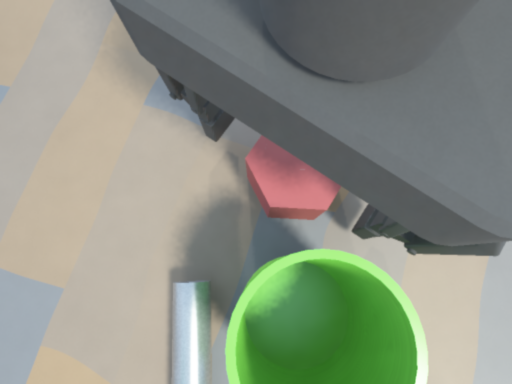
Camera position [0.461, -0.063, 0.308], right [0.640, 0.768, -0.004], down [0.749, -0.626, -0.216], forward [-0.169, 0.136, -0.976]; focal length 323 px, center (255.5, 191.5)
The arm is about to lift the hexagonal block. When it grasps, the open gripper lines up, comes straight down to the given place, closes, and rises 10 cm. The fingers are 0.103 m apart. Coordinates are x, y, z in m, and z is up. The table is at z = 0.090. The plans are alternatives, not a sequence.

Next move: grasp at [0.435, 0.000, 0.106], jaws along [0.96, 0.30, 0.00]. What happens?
It's held firmly, and lifts cleanly.

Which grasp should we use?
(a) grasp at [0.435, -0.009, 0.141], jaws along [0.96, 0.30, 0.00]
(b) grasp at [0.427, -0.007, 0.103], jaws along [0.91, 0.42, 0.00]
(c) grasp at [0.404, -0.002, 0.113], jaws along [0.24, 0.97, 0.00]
(b)

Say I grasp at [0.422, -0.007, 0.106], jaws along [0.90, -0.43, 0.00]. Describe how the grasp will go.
A finger hits the mug on the way in.

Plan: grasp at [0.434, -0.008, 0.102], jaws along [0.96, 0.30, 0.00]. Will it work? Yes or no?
Yes

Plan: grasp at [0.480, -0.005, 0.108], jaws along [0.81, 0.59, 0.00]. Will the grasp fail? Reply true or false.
true

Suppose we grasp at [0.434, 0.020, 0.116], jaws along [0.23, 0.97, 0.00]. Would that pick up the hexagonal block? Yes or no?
No
